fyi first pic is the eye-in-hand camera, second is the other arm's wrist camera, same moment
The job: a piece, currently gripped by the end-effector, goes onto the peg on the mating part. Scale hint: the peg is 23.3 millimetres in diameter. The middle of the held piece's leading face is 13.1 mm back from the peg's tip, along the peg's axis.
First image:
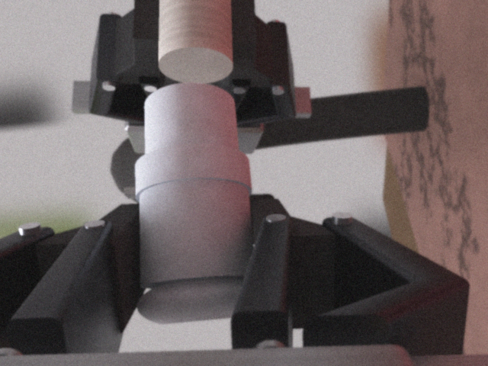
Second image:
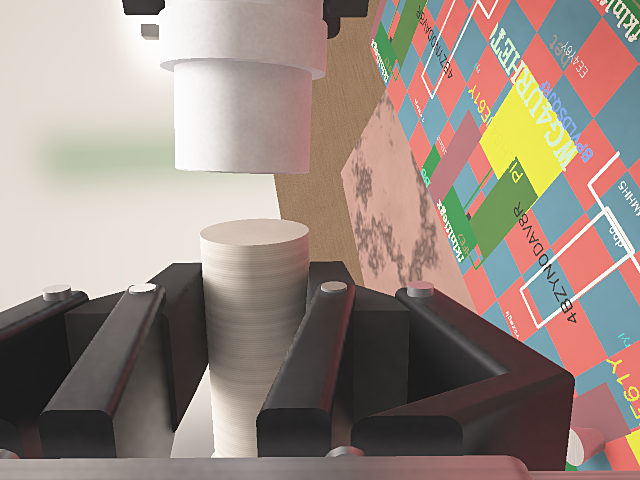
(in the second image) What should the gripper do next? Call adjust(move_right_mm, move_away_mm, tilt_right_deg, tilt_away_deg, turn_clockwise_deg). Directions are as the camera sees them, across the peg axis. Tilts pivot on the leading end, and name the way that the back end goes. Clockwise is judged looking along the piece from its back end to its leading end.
adjust(1.9, 0.1, -3, -5, 0)
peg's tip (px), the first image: (196, 67)
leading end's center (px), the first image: (190, 106)
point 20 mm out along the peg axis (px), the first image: (196, 126)
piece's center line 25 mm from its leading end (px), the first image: (194, 182)
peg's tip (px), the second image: (254, 230)
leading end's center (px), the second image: (243, 170)
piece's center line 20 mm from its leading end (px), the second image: (244, 71)
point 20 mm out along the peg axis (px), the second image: (250, 136)
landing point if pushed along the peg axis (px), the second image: (246, 231)
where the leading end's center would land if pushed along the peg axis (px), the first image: (190, 67)
